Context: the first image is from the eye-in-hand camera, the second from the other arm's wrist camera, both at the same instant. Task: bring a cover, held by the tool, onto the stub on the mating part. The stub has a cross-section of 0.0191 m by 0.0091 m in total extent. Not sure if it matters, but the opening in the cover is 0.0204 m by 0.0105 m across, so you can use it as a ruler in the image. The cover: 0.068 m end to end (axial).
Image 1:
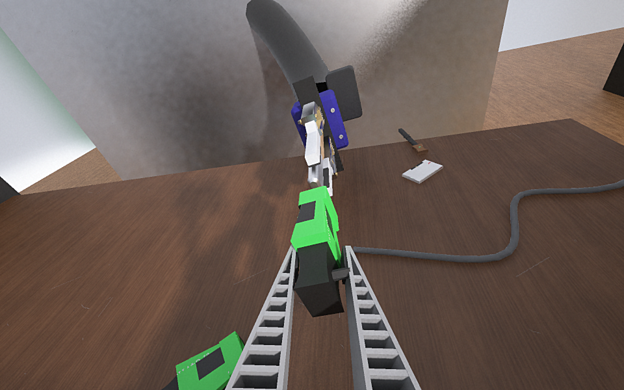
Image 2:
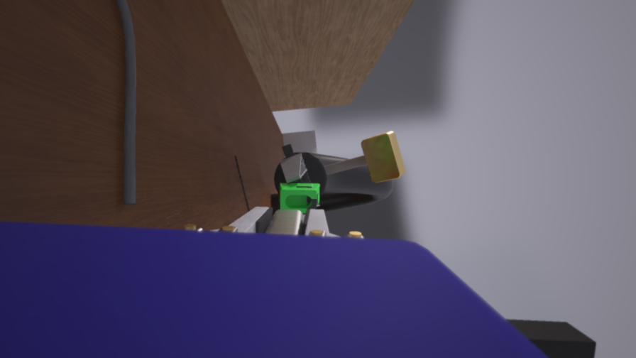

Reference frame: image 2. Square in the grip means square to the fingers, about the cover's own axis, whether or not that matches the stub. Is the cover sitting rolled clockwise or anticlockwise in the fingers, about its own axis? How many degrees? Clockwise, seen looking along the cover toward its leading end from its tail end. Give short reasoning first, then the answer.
Across its leading end, its midline runs from (280, 201) to (316, 202)
Square in the fingers, that would run from (281, 207) to (315, 195)
So it's rolled about 21° anticlockwise
=> Anticlockwise, 21°
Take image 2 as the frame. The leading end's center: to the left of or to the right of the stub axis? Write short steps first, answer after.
Leading end at (298, 201), stub at (288, 215)
Gap along the axis ≈ 28.4 mm
Pushed straight on, it lands at (297, 209)
Its miss has a component of 8.9 px to the right
Scale that way ≈ 1.52 px/mm
Offset = 8.9 / 1.52 = 5.9 mm
=> Right
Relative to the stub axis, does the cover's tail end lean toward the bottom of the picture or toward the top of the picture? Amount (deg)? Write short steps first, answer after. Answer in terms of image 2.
Leading end at (298, 201)
50 mm back along its center line: (299, 192)
If it were straight, that would be at (299, 192)
The difference has a component of 0.0 px toward the top of the picture
At about 1.05 px/mm, that's 0.0 / 1.05 = 0.0 mm
Its tail end leans asin(0.0 / 50) = 0° that way
=> 0°
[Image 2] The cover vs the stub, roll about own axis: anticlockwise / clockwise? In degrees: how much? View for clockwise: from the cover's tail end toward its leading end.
Clockwise, 1°
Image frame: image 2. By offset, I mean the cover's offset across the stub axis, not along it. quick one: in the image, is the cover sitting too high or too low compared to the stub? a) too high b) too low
a
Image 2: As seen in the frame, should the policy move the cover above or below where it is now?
Below
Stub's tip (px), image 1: (315, 189)
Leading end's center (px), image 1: (319, 205)
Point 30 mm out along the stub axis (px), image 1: (315, 214)
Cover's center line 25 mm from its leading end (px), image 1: (319, 232)
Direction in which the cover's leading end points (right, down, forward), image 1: [0.02, -0.59, 0.81]
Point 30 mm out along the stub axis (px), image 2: (290, 206)
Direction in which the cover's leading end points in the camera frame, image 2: [0.05, 0.09, -0.99]
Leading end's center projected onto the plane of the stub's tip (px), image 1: (318, 181)
